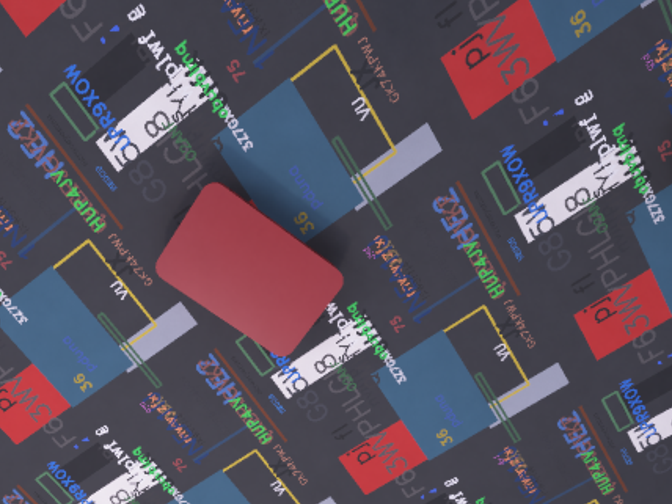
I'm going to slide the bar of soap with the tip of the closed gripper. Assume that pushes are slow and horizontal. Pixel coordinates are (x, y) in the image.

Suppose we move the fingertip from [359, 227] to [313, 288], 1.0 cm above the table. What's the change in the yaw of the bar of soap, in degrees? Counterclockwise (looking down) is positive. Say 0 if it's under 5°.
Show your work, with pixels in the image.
In the image, it goes mostly down.
The center of mass is at [249, 270].
The push's line passes right of the center of mass.
Pushing down, right of the center of mass, turns it clockwise.
Answer: -20
